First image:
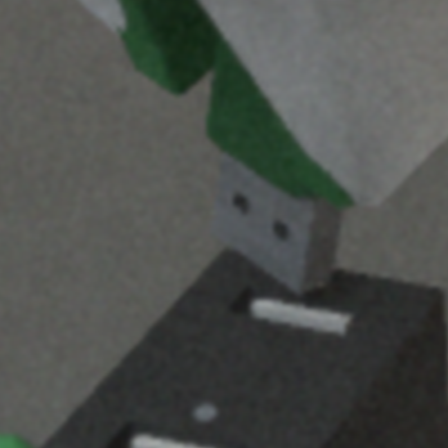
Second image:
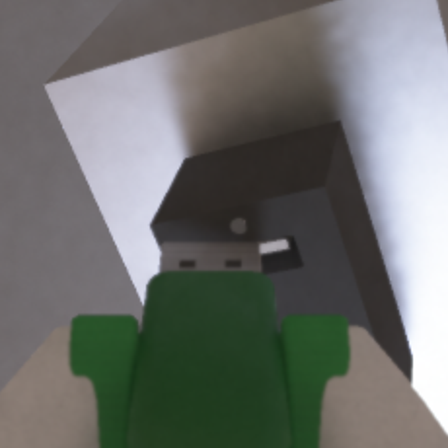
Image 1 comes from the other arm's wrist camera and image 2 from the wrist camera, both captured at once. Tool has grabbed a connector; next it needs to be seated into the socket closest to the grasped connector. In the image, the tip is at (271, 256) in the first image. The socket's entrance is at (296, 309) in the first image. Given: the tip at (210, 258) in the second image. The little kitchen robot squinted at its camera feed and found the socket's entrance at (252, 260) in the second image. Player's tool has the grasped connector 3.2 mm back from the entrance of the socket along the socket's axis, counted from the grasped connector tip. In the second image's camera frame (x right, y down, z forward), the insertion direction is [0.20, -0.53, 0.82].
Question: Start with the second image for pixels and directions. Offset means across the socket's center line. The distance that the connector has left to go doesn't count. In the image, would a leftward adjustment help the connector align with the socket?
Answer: No

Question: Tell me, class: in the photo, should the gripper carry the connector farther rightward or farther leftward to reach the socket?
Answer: It should carry it farther rightward.

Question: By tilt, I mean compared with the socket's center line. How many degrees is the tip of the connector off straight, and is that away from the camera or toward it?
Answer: 8°, away from the camera

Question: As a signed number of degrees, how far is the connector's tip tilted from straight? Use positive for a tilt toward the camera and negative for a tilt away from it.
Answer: -8°

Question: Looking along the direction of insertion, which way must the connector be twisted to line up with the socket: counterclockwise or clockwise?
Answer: counterclockwise

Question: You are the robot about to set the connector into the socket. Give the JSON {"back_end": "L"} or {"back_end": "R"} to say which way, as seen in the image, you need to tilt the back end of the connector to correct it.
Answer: {"back_end": "L"}

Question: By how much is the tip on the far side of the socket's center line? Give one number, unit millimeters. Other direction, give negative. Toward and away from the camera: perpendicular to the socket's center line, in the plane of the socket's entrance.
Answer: -0.3
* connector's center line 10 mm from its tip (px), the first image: (284, 171)
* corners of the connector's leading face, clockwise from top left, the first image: (209, 233), (243, 217), (333, 279), (299, 296)
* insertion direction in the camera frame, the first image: [-0.03, 0.84, 0.55]
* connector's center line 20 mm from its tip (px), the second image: (209, 346)
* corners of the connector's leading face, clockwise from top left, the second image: (161, 242), (259, 242), (258, 274), (162, 274)
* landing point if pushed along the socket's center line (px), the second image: (215, 245)
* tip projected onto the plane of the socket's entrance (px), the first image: (273, 285)

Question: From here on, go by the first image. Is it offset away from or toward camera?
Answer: Away

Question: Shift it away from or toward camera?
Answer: Toward

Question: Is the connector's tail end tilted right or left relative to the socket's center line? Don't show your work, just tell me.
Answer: right

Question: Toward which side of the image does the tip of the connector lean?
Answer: Left
